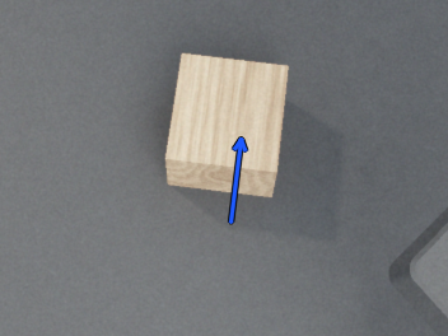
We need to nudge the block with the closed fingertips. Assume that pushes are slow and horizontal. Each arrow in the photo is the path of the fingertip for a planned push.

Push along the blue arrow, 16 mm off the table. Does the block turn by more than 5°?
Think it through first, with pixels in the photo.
The push goes from [231, 222] to [241, 139].
In the photo, it goes mostly up.
The center of mass is at [227, 126].
The push's line passes right of the center of mass.
Pushing up, right of the center of mass, turns it counterclockwise.
Answer: Yes
